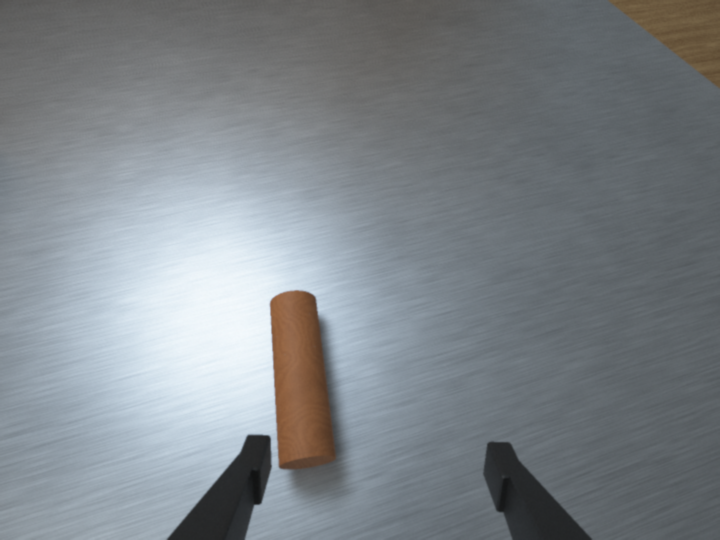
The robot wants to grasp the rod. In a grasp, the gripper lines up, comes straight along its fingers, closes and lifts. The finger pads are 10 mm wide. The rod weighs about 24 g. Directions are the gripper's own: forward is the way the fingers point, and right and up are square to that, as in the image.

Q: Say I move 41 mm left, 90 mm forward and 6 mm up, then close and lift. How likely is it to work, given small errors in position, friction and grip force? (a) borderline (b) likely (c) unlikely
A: b
